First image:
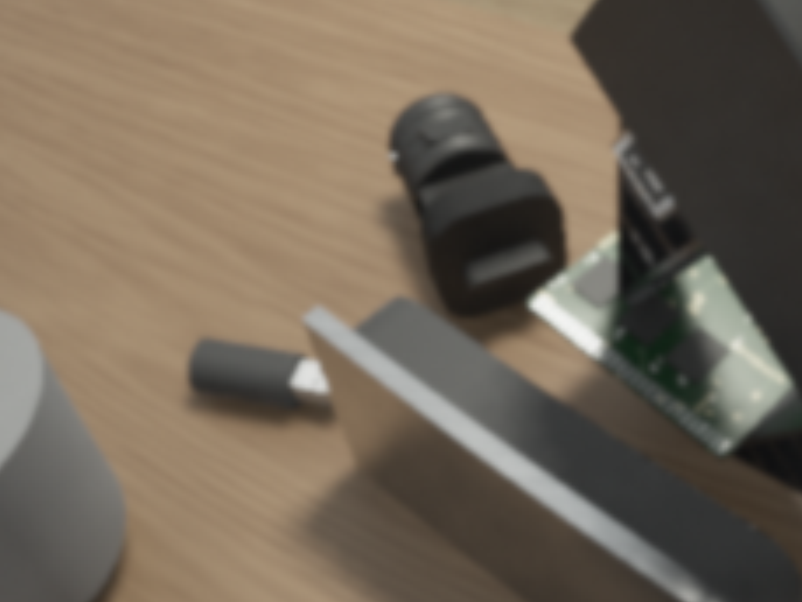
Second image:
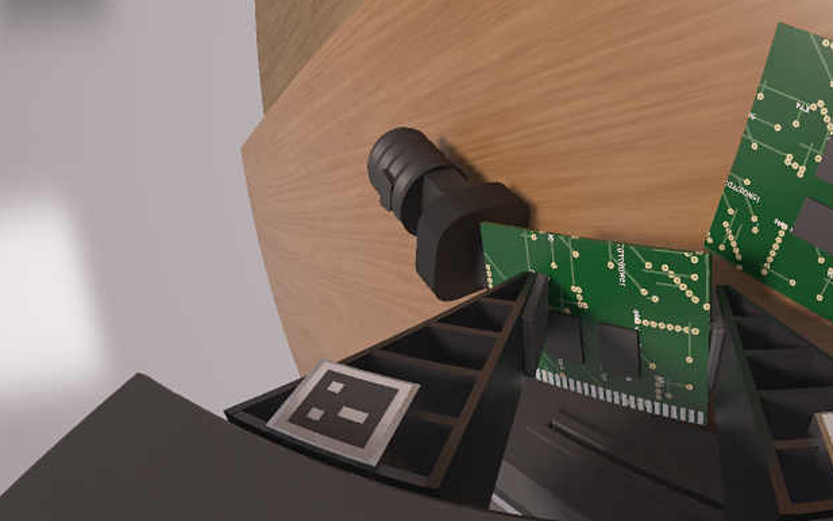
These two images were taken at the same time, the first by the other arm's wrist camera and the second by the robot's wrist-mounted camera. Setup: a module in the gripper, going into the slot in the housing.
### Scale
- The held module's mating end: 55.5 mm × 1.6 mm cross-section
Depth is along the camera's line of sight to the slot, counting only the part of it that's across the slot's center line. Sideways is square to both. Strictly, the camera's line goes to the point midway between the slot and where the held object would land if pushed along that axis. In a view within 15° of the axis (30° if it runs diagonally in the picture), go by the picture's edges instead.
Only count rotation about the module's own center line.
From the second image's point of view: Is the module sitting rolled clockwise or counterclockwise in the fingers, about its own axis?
Clockwise
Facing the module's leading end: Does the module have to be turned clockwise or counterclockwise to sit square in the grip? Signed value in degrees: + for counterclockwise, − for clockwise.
-26
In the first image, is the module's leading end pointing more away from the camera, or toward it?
Toward
